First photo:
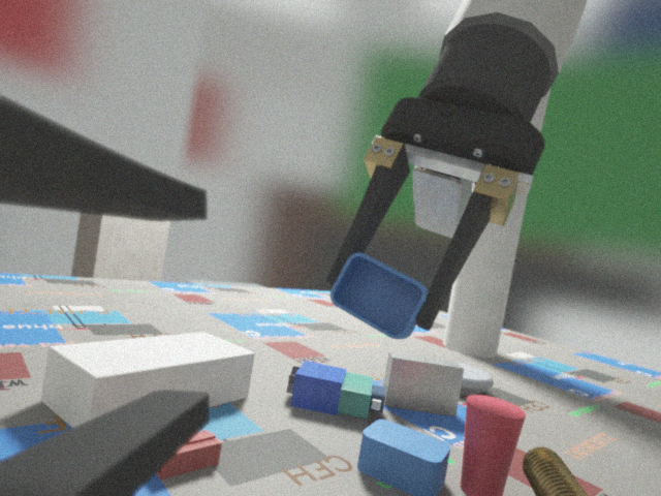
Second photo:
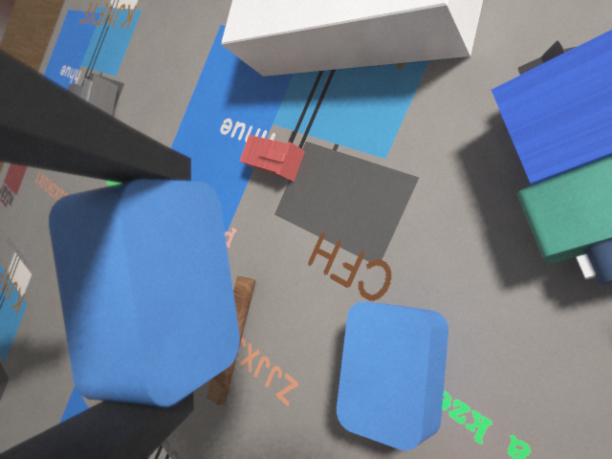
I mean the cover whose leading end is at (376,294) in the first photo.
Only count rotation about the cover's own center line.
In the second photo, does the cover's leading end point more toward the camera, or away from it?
away

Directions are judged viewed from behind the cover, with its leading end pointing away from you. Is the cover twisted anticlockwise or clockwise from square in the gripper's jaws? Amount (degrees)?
anticlockwise, 6 degrees
